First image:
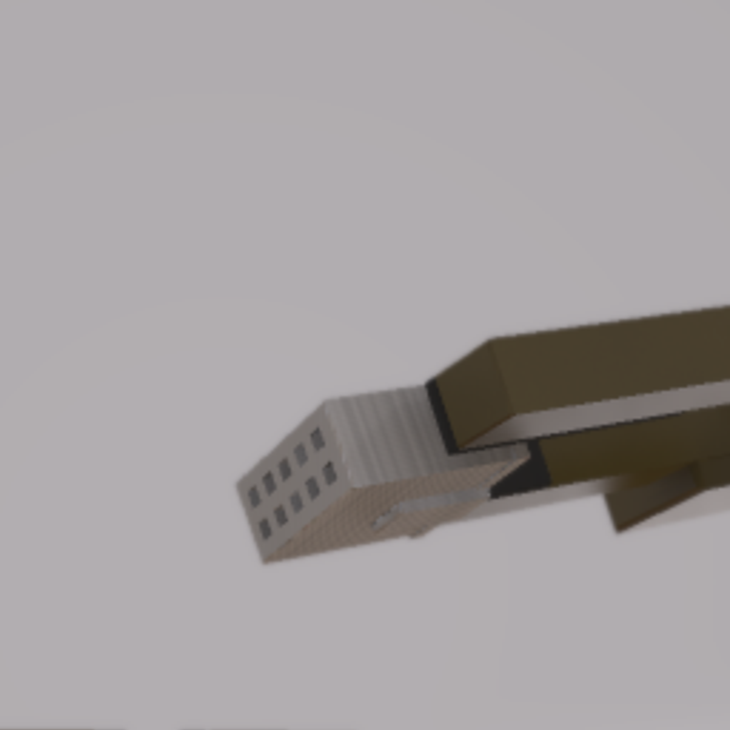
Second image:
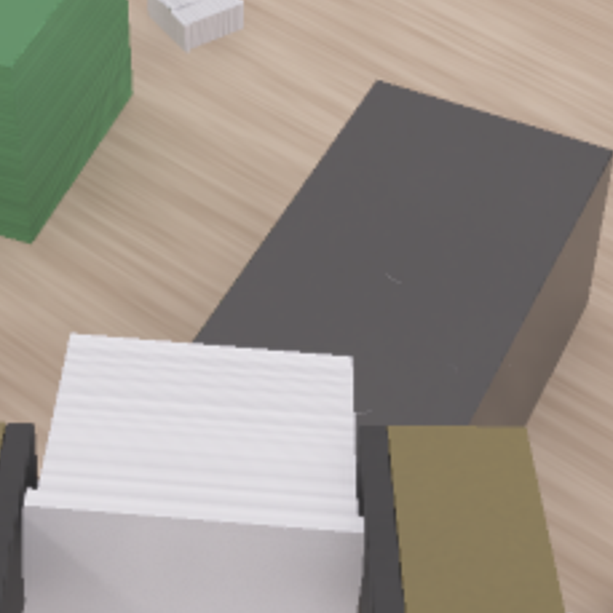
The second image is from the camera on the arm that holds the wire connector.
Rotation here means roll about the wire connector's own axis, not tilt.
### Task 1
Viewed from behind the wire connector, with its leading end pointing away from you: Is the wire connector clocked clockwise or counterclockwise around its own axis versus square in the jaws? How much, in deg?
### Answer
Clockwise, 4 degrees
